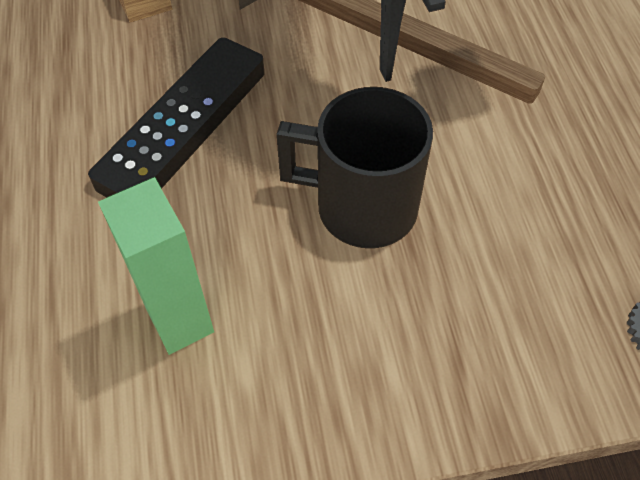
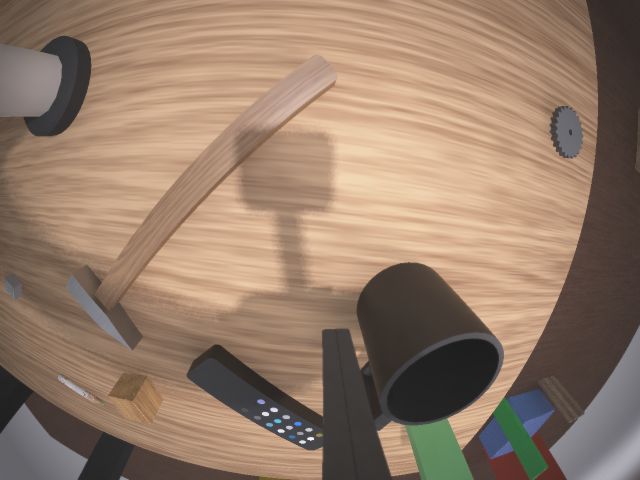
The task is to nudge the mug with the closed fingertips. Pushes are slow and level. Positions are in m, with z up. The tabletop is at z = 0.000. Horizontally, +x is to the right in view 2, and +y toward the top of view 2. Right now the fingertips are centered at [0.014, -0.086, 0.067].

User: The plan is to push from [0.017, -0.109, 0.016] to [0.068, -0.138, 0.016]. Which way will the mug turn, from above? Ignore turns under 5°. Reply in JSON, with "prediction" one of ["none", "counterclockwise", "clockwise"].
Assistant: {"prediction": "counterclockwise"}
